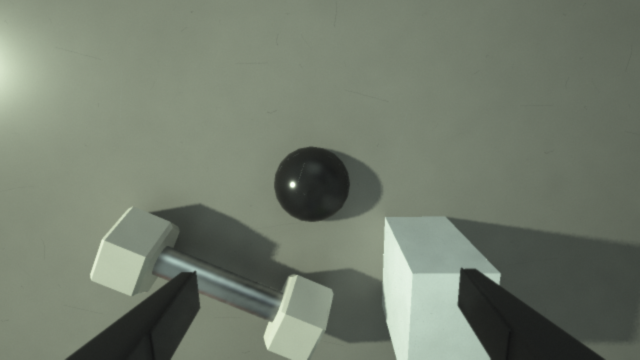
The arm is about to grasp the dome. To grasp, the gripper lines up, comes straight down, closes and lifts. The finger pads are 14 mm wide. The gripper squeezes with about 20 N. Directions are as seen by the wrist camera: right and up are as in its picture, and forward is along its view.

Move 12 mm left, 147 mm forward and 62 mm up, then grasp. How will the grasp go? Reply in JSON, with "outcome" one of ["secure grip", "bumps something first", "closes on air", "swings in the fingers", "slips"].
{"outcome": "closes on air"}

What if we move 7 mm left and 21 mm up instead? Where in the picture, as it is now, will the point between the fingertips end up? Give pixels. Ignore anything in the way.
(308, 226)

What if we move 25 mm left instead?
(253, 288)

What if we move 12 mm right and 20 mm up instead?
(363, 229)

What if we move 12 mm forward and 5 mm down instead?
(327, 292)

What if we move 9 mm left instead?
(300, 288)

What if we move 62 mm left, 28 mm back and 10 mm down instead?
(91, 359)

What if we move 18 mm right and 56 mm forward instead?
(361, 253)
